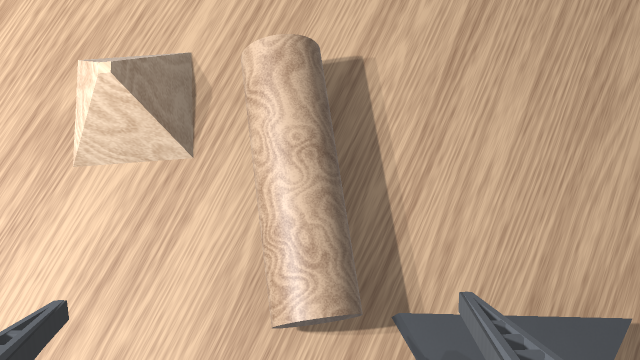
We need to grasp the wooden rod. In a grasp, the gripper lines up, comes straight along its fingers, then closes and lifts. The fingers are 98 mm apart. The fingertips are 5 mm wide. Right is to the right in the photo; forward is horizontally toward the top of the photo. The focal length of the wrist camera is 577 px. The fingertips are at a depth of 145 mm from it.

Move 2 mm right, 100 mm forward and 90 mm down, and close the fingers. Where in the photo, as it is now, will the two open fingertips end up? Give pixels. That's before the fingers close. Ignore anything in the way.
(183, 99) and (400, 95)

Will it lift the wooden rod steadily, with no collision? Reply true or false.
false
